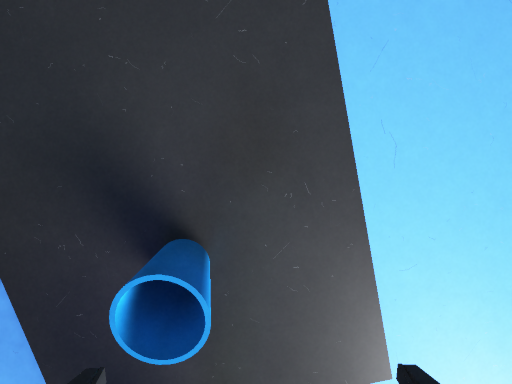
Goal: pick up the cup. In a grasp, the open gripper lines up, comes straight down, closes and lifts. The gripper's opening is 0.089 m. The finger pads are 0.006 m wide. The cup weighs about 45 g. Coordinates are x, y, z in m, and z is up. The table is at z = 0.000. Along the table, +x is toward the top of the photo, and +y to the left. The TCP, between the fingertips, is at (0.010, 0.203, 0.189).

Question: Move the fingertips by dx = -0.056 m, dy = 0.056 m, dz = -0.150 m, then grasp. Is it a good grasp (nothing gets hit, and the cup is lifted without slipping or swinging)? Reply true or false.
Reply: true

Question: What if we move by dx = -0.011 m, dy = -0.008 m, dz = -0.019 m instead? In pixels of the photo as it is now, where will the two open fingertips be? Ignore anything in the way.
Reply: (149, 362) and (394, 359)

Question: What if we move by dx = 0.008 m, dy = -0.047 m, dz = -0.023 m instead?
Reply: (259, 308) and (504, 305)

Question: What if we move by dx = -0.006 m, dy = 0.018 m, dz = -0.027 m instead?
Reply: (87, 336) and (322, 333)

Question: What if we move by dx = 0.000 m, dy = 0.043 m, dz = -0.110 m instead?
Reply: (102, 242) and (254, 240)

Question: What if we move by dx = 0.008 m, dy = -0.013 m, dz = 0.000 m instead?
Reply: (146, 351) and (441, 348)

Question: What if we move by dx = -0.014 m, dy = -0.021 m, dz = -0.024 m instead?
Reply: (190, 361) and (425, 358)
